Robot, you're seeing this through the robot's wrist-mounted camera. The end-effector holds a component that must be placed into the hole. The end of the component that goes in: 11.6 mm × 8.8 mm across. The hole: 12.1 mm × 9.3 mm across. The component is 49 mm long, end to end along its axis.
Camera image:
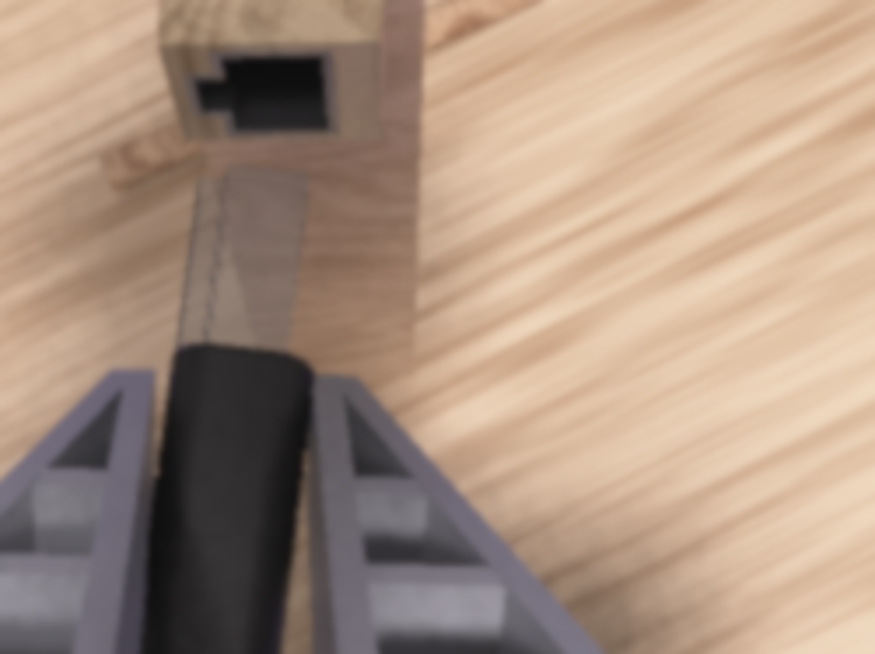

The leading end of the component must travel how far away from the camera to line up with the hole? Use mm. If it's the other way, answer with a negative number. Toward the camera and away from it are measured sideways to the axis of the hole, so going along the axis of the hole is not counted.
-16.9
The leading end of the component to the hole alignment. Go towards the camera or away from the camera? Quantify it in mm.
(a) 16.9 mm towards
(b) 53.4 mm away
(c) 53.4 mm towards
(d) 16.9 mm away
a
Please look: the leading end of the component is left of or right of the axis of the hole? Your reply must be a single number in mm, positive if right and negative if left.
-0.6
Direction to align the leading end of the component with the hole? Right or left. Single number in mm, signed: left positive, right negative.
-0.6
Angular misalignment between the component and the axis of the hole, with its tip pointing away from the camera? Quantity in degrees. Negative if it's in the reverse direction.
0
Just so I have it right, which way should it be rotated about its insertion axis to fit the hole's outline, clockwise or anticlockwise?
Anticlockwise
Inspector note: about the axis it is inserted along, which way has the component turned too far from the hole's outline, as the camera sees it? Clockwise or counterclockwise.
clockwise
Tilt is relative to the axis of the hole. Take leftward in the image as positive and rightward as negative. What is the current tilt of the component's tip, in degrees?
-6°
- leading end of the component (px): [266, 194]
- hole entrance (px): [276, 95]
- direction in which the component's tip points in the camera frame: [0.12, -0.97, 0.21]
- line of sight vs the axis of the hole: 64°
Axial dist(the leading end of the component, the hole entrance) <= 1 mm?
yes
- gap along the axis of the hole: 0.7 mm
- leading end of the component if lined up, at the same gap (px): [276, 103]
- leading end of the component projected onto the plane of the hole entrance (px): [266, 187]
